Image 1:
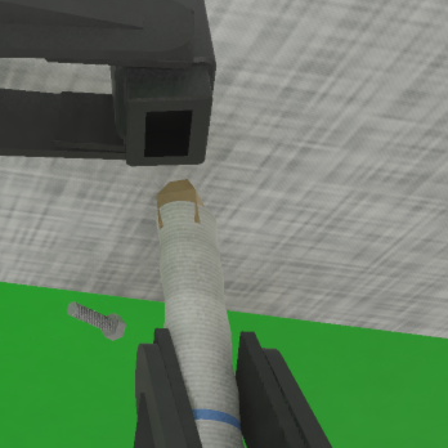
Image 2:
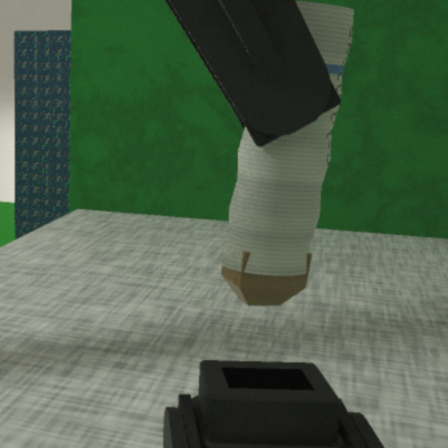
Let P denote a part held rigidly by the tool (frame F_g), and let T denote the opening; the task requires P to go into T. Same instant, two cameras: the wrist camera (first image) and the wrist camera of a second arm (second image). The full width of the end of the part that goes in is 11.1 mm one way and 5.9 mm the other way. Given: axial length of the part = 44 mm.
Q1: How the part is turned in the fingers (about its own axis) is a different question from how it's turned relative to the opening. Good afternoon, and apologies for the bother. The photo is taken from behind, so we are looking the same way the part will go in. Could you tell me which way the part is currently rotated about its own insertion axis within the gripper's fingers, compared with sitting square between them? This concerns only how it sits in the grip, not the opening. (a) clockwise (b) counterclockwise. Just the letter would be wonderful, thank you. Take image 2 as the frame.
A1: b
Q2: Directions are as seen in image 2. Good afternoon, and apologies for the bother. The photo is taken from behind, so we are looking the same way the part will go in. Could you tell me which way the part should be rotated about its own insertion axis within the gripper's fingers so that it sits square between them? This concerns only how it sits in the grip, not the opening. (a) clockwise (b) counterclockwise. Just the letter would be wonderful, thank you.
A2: a
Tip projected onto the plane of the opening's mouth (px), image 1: (174,128)
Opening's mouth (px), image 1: (167,134)
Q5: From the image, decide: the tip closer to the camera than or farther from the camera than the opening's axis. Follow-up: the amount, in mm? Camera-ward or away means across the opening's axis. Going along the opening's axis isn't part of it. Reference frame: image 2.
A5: 1 mm farther
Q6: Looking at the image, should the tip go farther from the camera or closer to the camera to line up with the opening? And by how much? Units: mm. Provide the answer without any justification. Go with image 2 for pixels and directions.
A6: 1 mm closer
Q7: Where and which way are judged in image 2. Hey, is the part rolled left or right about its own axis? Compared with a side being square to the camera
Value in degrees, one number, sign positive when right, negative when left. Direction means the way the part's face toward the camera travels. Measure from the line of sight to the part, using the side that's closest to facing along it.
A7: +32.7
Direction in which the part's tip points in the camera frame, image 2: [-0.11, 0.97, 0.21]
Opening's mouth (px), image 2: (266,378)
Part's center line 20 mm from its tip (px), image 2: (281,173)
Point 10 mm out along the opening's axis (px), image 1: (174,184)
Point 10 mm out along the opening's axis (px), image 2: (270,316)
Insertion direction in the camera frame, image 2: [-0.01, 0.98, 0.20]
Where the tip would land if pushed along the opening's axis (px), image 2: (254,375)
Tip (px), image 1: (182,187)
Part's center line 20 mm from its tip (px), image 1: (195,312)
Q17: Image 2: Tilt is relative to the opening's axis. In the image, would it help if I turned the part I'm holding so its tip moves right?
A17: Yes
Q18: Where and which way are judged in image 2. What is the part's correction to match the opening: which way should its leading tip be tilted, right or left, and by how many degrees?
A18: Right, 5.5 degrees
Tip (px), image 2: (259,302)
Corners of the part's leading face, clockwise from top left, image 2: (239,299), (269,299), (279,306), (248,306)
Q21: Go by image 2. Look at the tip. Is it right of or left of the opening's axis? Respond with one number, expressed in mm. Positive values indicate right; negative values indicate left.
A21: -2
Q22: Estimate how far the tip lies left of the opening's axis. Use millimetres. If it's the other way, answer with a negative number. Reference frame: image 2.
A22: +2
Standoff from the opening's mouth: 12 mm
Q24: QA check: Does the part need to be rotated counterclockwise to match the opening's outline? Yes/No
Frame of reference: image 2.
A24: No
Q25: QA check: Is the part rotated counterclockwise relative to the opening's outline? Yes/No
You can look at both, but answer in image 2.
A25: Yes
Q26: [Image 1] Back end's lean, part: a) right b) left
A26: b
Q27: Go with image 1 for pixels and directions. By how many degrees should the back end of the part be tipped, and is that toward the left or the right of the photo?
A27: 1.5°, toward the right.
